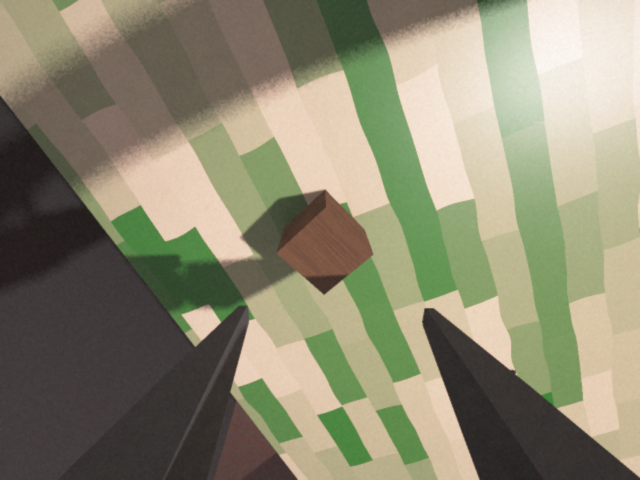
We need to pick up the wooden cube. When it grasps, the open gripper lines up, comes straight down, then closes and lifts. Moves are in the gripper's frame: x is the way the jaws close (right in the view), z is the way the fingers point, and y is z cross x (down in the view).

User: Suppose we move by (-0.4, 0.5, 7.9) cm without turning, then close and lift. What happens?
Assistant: It slips out as the fingers close.

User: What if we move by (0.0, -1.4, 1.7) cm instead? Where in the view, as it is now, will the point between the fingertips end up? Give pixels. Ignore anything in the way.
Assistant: (335, 276)

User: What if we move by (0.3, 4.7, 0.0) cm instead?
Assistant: (337, 375)

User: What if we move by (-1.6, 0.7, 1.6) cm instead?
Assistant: (308, 307)

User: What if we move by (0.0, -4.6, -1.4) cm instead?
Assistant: (340, 251)

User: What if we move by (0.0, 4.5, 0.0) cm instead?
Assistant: (333, 373)

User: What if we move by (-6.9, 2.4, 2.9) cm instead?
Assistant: (231, 315)

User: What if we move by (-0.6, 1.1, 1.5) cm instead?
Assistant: (325, 313)

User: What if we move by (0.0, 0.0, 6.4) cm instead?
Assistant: (332, 261)
